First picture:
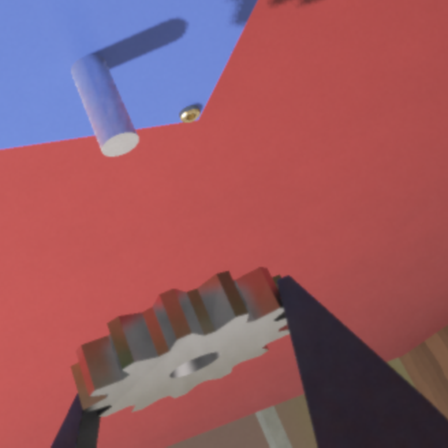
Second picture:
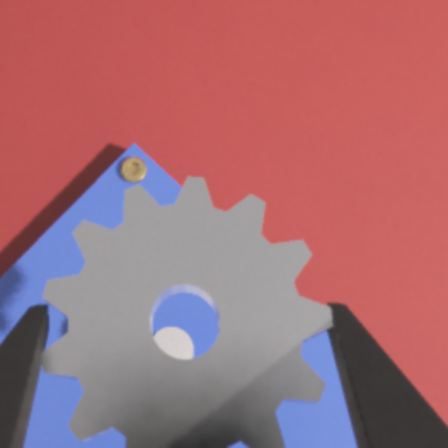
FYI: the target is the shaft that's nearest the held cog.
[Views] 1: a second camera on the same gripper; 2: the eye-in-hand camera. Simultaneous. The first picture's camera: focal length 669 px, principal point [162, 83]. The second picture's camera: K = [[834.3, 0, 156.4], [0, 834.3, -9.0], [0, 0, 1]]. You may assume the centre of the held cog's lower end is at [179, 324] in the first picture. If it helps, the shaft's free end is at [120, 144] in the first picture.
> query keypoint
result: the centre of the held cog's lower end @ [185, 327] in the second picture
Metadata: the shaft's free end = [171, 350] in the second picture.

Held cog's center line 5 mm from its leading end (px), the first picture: [188, 348]
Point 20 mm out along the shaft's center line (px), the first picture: [150, 216]
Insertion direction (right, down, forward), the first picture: [-0.36, -0.75, 0.56]
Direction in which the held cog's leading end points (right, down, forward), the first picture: [-0.36, -0.75, 0.56]
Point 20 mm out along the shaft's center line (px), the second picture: [169, 341]
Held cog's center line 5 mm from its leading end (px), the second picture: [184, 323]
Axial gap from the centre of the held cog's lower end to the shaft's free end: 43.8 mm
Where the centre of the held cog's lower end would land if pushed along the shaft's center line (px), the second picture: [185, 350]
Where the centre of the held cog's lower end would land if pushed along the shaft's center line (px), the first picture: [109, 151]
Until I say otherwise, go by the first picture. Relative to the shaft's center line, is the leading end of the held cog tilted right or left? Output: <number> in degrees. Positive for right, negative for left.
0
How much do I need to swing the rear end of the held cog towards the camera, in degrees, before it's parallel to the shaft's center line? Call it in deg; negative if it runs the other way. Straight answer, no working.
0
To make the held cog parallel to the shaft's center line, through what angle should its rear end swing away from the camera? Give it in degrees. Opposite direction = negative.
0
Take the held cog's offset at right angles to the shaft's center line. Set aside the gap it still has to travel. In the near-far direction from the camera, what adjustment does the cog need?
Move it nearer the camera.
